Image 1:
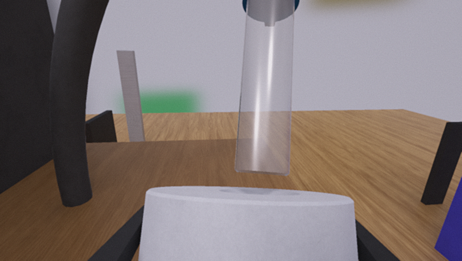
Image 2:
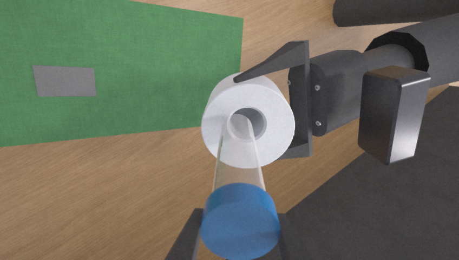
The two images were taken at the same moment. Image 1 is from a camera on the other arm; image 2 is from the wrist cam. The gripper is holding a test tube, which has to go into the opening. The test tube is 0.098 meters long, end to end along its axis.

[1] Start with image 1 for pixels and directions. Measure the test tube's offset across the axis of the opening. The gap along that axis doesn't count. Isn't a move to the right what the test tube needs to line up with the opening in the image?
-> No
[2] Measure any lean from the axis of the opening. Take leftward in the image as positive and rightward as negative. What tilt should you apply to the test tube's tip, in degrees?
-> -3°
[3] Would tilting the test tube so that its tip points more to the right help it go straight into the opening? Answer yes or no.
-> yes
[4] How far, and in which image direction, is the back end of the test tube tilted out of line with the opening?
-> 3° to the right
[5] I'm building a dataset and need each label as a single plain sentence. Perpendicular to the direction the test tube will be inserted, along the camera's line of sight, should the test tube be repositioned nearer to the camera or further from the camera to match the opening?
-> It should be repositioned nearer to the camera.
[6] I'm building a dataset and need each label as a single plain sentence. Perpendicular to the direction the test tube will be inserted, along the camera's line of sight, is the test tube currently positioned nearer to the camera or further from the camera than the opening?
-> It is positioned further from the camera.
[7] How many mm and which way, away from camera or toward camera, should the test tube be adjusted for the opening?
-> 8.1 mm toward the camera.
